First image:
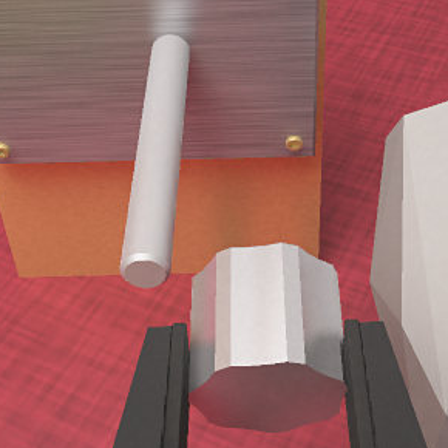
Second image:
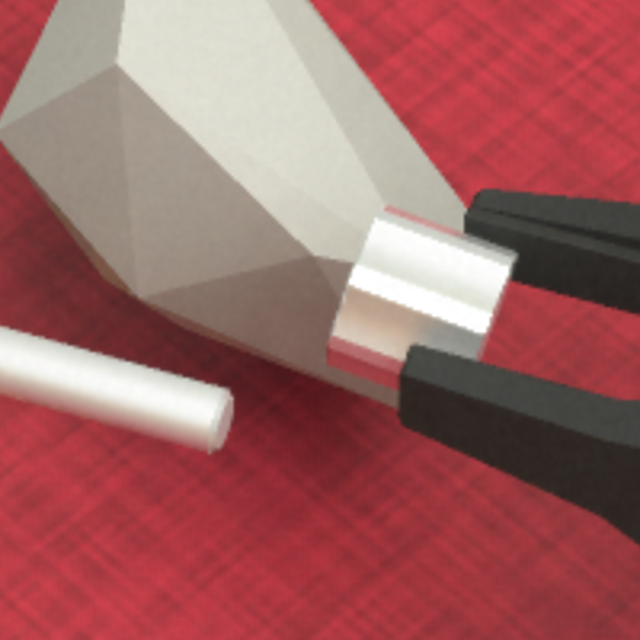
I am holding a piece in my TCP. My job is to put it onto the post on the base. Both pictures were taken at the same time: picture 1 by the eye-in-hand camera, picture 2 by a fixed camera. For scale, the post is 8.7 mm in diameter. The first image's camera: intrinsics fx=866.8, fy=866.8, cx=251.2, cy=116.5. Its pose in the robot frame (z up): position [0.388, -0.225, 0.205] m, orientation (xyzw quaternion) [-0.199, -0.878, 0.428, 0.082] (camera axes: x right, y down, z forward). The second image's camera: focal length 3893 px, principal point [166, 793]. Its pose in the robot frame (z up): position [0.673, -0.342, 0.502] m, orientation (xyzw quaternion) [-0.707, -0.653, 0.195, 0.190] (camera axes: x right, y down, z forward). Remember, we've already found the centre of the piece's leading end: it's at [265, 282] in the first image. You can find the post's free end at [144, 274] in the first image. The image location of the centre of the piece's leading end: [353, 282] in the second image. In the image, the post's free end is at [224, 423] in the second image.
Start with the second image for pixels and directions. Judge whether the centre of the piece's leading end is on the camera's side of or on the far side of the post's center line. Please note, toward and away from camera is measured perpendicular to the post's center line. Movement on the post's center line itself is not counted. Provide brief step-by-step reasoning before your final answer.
The second image: leading end at [353, 282], post at [224, 423]
The first image: leading end at [265, 282], post at [144, 274]
Let g be the gap along the axis, d the offset away from the second image's camera, and s the offset downward in the second image
s ≈ -22.0 mm
In the second image it looks 11.3 mm out along the axis: 0.98 g + 0.21 d = 11.3
In the first image it looks 18.3 mm across the axis (right is positive): 0.73 d - 0.69 s = 18.3
Solving: g = 10.6 mm, d = 4.3 mm
Answer: far side
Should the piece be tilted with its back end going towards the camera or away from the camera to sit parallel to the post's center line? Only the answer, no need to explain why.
towards
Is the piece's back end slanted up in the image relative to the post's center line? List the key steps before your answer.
Leading end at [353, 282]
10 mm back along its center line: [425, 309]
If it were straight, that would be at [426, 302]
The difference has a component of 6.6 px down in the image
At about 7.75 px/mm, that's 6.6 / 7.75 = 0.9 mm
Its back end leans asin(0.9 / 10) = 5° that way, so its leading end points up in the image
Answer: no
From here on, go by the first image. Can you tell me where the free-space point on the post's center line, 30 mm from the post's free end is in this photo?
[126, 434]
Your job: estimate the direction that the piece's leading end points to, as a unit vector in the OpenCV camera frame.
[-0.02, -0.73, 0.68]
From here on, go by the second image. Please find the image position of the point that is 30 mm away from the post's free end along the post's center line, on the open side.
[443, 484]
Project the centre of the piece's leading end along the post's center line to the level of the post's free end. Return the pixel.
[276, 261]
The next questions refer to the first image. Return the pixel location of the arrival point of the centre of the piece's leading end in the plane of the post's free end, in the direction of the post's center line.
[263, 232]
